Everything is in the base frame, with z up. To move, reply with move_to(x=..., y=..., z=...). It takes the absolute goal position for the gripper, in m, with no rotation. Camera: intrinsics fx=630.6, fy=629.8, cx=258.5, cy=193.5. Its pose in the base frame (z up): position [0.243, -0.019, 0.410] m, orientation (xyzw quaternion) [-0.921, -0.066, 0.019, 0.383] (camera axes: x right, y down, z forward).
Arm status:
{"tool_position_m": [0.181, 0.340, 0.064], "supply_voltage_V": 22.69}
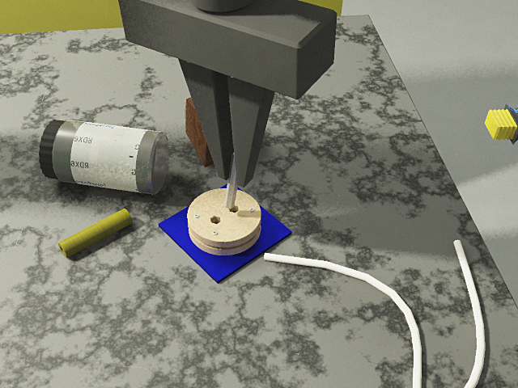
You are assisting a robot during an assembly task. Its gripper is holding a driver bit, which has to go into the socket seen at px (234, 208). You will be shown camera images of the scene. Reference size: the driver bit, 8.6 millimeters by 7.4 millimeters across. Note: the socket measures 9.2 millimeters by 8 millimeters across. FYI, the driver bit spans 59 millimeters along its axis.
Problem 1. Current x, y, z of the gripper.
[0.181, 0.340, 0.064]

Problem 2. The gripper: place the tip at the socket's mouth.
move_to(x=0.184, y=0.347, z=0.054)
